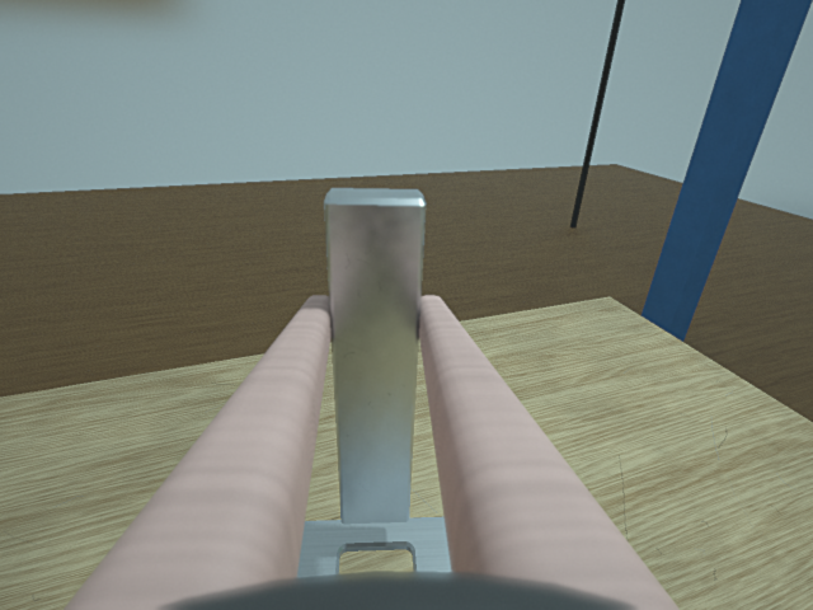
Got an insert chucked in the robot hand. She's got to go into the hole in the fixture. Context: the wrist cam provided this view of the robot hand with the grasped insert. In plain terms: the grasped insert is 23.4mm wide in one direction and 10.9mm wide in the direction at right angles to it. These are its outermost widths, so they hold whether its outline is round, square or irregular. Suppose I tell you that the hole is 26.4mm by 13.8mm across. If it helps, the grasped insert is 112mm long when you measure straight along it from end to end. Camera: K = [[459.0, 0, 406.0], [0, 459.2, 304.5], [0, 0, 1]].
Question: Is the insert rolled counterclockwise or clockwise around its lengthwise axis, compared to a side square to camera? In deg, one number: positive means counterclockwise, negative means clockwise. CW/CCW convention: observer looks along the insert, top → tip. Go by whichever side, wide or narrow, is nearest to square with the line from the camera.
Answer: 0

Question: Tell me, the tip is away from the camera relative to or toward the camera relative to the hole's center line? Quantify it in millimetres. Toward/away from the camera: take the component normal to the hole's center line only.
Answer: Away, 7.9 mm

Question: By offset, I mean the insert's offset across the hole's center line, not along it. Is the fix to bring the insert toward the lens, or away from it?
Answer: Toward the lens, 7.9 mm.

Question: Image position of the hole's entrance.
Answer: (376, 562)

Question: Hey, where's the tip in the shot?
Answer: (375, 511)

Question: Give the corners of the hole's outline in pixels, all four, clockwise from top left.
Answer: (340, 545), (411, 543), (414, 581), (337, 584)

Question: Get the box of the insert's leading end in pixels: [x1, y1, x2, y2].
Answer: [344, 500, 405, 523]

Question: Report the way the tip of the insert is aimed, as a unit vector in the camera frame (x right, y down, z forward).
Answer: [-0.03, 0.88, 0.47]

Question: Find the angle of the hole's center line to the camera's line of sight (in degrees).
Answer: 32 degrees

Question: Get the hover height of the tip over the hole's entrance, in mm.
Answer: 17.1 mm

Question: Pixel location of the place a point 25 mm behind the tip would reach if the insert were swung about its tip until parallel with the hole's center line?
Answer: (375, 460)

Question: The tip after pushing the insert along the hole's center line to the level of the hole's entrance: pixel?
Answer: (375, 542)
